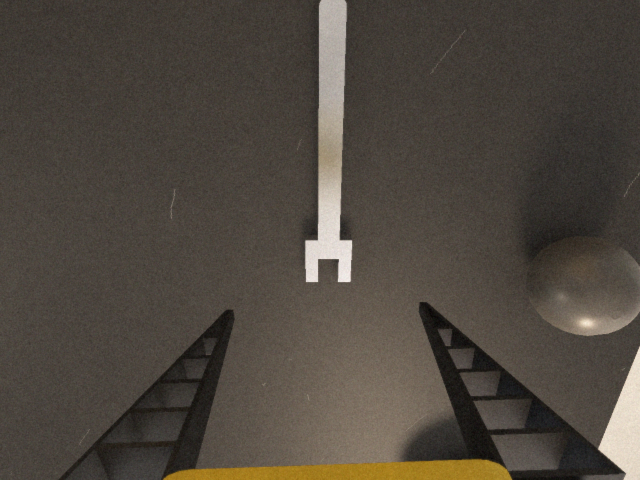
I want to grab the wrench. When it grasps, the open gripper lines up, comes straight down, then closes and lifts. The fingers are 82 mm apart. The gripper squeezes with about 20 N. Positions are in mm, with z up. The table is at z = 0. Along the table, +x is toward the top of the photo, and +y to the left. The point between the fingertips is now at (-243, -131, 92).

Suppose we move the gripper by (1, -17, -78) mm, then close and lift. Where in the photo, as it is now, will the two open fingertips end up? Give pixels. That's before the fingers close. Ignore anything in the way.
(284, 236) and (415, 231)

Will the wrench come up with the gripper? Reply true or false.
false

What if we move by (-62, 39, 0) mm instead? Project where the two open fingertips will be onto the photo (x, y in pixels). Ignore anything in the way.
(168, 413) and (328, 407)

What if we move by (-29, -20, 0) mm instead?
(282, 362) and (454, 356)

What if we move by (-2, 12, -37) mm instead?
(225, 274) and (379, 268)

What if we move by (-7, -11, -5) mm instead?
(260, 318) and (437, 311)
